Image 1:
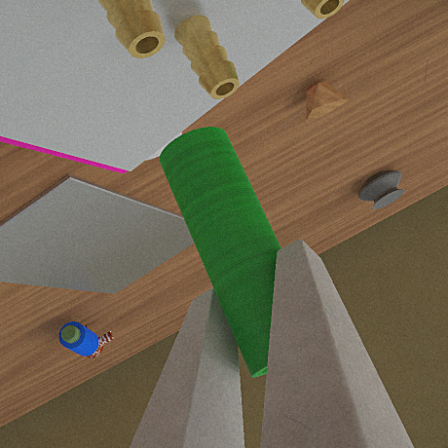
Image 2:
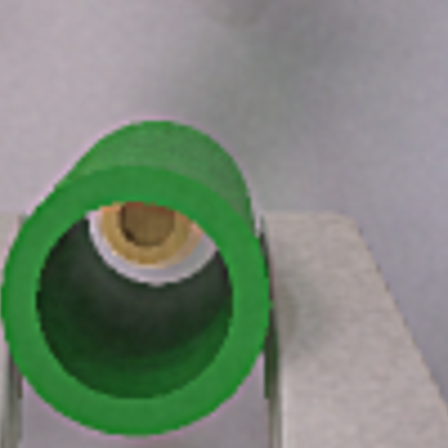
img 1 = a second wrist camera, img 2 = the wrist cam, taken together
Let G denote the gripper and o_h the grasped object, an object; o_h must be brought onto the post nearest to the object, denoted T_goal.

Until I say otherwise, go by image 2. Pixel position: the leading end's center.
(156, 214)

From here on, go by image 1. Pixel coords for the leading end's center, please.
(192, 147)

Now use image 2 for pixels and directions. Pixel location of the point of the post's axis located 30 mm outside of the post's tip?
(120, 256)

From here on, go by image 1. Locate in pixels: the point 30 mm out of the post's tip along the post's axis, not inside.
(198, 146)

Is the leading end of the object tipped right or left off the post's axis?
right

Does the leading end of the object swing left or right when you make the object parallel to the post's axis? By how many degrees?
2° left

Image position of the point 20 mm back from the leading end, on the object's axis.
(227, 223)

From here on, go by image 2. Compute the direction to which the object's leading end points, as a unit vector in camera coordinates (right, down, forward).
[0.03, 0.01, 1.00]

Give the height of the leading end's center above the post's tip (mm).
27.3

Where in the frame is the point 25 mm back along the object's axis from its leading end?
(148, 248)

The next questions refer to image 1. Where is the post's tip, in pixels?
(147, 45)

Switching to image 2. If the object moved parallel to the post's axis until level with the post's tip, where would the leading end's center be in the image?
(175, 186)

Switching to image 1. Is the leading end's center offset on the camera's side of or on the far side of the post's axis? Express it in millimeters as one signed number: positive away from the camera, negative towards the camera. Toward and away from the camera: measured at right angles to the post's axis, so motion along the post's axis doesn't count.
4.3

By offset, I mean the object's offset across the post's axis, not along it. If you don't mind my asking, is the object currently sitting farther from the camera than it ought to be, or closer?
farther

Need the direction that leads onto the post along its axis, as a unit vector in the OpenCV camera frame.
[-0.44, -0.82, 0.36]

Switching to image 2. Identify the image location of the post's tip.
(146, 219)

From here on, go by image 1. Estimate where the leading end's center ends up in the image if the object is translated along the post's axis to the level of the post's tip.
(147, 57)

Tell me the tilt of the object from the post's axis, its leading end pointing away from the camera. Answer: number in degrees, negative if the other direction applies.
-1
